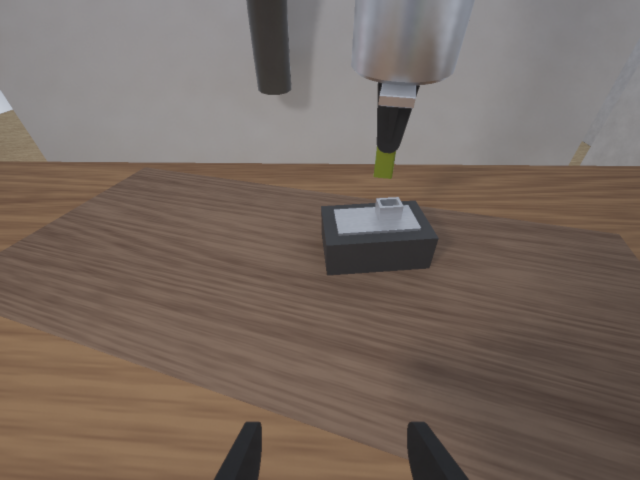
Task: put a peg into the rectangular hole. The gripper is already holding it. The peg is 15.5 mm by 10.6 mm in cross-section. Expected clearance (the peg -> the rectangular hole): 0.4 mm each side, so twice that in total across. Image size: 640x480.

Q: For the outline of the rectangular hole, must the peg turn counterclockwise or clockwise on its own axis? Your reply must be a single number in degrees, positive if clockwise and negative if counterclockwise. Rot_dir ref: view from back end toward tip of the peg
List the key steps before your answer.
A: Across its tip, its midline runs from [373, 174] to [392, 176]
Matched to the rectangular hole, that would run from [373, 175] to [391, 174]
So it's rolled about 17° clockwise
Final answer: -17
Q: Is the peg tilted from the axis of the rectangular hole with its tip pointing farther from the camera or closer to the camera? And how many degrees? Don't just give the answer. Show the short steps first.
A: Tip at [382, 175]
10 mm back along its center line: [384, 164]
If it were straight, that would be at [384, 164]
The difference has a component of 0.0 px closer to the camera
At about 0.53 px/mm, that's 0.0 / 0.53 = 0.0 mm
Its back end leans asin(0.0 / 10) = 0° that way
Final answer: 0°
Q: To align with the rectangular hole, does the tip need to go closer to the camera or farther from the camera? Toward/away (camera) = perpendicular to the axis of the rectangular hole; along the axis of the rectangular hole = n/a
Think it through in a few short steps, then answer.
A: Tip at [382, 175], rectangular hole at [389, 202]
Gap along the axis ≈ 28.2 mm
Pushed straight in, it lands at [379, 203]
Its miss has a component of 2.0 px closer to the camera
Scale that way ≈ 0.59 px/mm
Offset = 2.0 / 0.59 = 3.4 mm
Final answer: farther
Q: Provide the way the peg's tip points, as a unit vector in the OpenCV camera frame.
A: [0.02, 0.76, 0.64]
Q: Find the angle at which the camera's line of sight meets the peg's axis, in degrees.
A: 63
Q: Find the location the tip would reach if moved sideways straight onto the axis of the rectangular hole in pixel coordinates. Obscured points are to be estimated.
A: [393, 174]
